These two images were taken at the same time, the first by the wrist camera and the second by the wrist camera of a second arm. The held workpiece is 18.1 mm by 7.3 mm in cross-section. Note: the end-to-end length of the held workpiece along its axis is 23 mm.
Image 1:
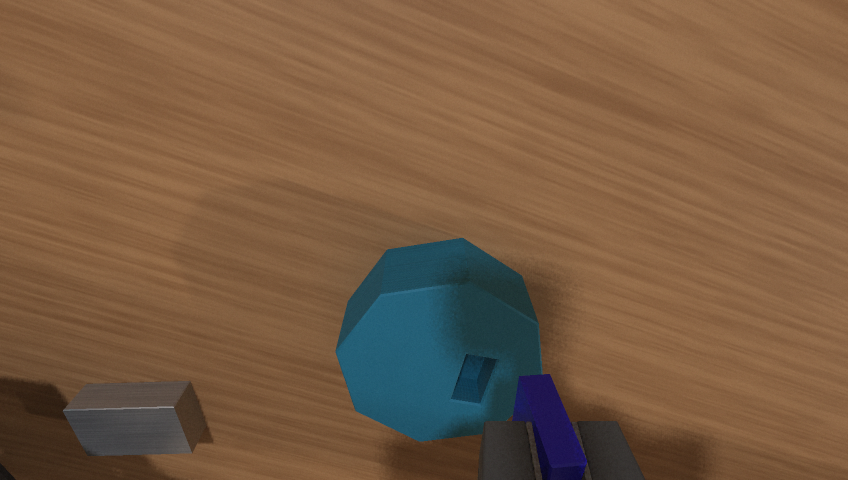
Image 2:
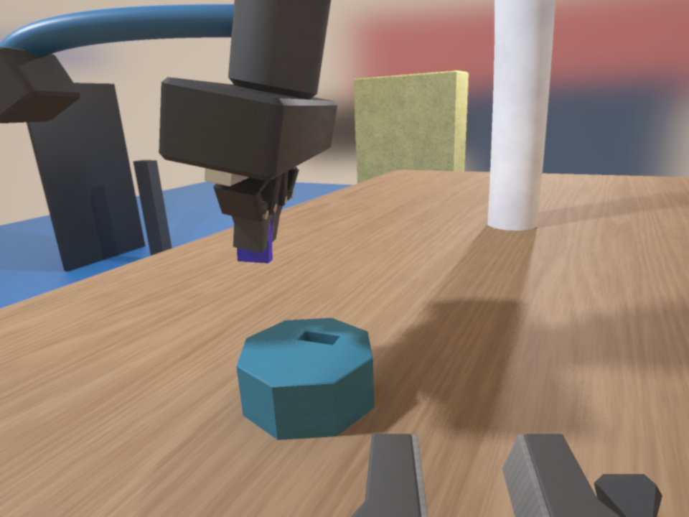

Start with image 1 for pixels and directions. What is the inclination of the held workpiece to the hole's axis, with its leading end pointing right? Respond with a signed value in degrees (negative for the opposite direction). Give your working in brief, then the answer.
Leading end at x=529, y=400
20 mm back along its center line: x=557, y=479
If it were straight, that would be at x=548, y=475
The difference has a component of 8.0 px right
At about 4.97 px/mm, that's 8.0 / 4.97 = 1.6 mm
Its rear end leans asin(1.6 / 20) = 5° that way, so its leading end points left
Final answer: -5

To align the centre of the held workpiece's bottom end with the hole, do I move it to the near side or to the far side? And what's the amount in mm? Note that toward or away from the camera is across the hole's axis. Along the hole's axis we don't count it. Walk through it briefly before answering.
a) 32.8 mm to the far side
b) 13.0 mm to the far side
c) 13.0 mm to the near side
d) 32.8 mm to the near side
Image 1: leading end at x=529, y=400, hole at x=473, y=380
Image 2: leading end at x=255, y=261, hole at x=318, y=337
Let g be the gap along the axis, d the offset away from image 1's camera, and s the offset to the right in image 1
s ≈ 14.7 mm
In image 1 it looks 5.8 mm out along the axis: 0.7 g + 0.71 d - 0.04 s = 5.8
In image 2 it looks -32.5 mm across the axis (right is positive): 1.0 d + 0.02 s = -32.5
Solving: g = 42.4 mm, d = -32.8 mm
Final answer: a

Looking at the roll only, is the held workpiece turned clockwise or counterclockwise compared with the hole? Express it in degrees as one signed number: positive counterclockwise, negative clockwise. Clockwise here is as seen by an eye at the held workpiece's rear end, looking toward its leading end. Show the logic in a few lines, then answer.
Across its leading end, its midline runs from x=516, y=401 to x=542, y=399
Matched to the hole, that would run from x=516, y=399 to x=541, y=401
So it's rolled about 13° counterclockwise
Final answer: 13

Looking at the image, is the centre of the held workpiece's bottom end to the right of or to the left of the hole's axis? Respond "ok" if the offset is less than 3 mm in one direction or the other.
Right

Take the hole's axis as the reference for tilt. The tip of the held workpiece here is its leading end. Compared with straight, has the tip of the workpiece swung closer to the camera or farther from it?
closer
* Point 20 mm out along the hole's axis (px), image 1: x=479, y=426
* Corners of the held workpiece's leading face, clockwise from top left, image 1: x=520, y=375, x=547, y=373, x=537, y=422, x=512, y=424
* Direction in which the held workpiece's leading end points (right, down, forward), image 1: [-0.10, -0.52, 0.85]
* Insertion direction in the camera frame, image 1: [0.00, -0.46, 0.89]
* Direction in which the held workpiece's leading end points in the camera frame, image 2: [-0.03, 0.97, 0.23]
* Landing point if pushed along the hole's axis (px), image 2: x=262, y=329
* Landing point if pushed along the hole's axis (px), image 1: x=502, y=299
